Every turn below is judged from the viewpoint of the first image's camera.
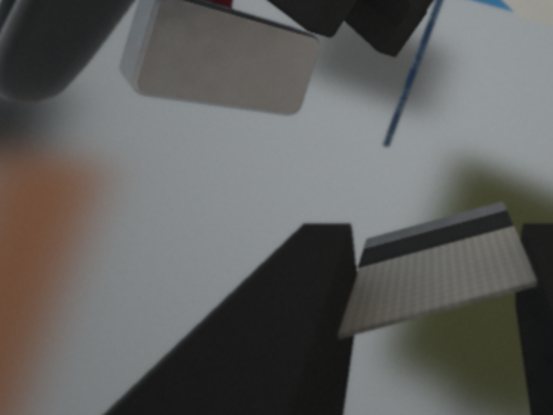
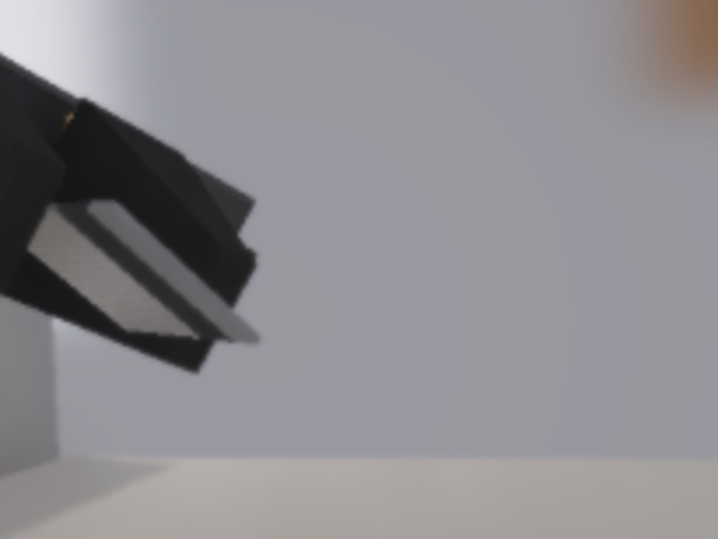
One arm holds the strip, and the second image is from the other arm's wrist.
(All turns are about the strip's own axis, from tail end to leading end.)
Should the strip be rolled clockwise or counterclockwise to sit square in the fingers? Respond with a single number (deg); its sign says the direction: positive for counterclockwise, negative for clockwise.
-15
